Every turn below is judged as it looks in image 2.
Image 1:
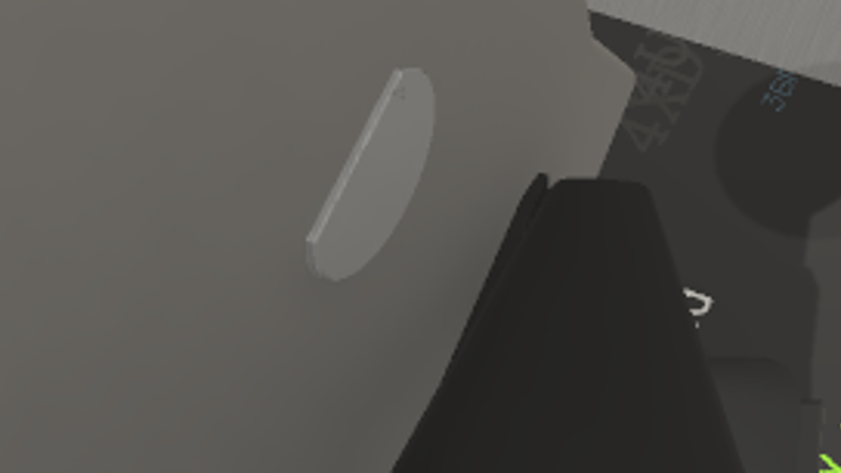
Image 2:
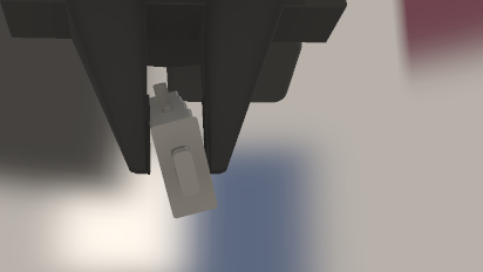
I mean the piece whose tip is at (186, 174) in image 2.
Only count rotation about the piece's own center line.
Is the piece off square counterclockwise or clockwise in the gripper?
counterclockwise

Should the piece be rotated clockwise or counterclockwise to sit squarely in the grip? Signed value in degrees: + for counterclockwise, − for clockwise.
-15
